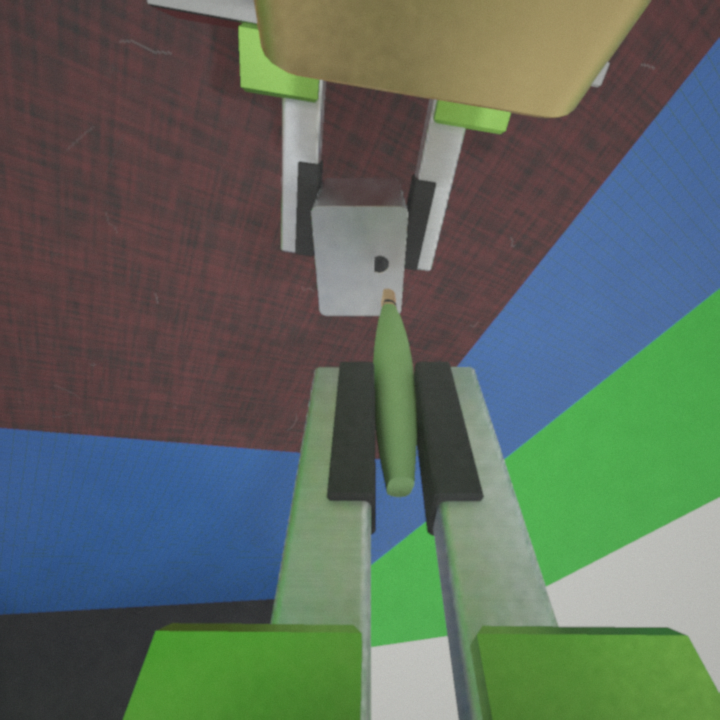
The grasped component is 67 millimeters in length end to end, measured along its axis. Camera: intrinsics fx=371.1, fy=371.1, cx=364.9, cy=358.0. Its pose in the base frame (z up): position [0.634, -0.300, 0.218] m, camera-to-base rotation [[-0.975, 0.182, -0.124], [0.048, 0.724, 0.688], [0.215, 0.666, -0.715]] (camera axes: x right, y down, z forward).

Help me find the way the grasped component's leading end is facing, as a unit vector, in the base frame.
[-0.22, 0.07, -0.97]
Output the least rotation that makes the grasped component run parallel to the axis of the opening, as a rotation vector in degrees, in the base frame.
[0, 0, 0]
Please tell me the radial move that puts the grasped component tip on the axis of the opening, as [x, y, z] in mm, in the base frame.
[1.7, -4.4, -0.7]
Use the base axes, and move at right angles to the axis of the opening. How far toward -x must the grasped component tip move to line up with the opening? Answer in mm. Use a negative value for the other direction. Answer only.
-2
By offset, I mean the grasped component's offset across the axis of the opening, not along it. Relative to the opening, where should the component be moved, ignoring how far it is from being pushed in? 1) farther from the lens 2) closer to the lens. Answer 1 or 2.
2
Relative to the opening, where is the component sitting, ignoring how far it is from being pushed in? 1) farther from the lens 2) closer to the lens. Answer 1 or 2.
1
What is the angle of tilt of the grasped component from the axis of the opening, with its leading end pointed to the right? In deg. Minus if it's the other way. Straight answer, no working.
0
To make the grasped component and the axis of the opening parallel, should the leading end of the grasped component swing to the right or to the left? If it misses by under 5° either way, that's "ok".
ok
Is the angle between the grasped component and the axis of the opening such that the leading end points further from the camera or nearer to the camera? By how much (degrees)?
0°
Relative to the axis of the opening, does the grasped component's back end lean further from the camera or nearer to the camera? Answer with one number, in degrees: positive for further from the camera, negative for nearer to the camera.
0
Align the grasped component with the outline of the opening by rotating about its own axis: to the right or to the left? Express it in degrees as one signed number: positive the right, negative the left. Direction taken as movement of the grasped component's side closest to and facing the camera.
-8
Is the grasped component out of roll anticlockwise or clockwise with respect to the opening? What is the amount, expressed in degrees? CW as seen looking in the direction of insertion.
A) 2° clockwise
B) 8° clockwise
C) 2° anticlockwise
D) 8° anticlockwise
B
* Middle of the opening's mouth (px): (379, 264)
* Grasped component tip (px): (386, 295)
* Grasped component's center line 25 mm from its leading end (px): (390, 343)
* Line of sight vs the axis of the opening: 25°
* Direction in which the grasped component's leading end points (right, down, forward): [0.01, -0.64, 0.77]
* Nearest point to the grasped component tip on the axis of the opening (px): (381, 283)
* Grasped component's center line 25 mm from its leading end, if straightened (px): (391, 343)
